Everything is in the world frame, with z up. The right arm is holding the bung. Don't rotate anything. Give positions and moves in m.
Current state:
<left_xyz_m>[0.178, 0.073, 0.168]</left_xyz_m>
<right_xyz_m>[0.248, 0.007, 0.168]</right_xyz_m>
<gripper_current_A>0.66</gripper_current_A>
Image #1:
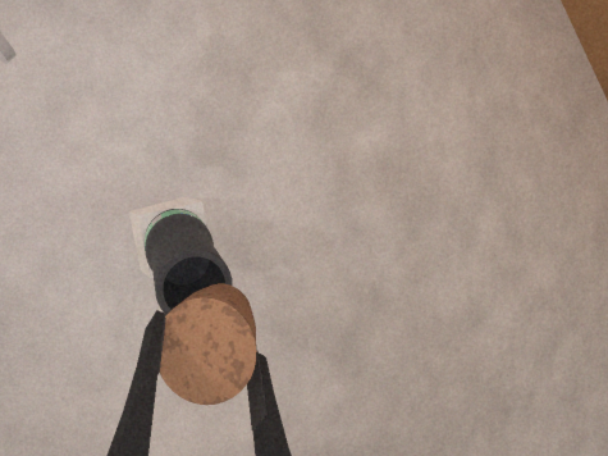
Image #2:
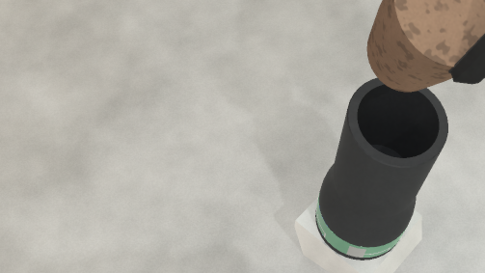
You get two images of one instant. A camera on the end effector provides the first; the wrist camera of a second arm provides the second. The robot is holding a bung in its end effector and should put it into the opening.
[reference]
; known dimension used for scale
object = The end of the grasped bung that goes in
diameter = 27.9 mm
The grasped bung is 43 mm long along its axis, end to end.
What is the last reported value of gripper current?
0.66 A

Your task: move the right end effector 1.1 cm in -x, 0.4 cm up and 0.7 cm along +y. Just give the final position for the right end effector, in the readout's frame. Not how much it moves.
[0.237, 0.014, 0.172]
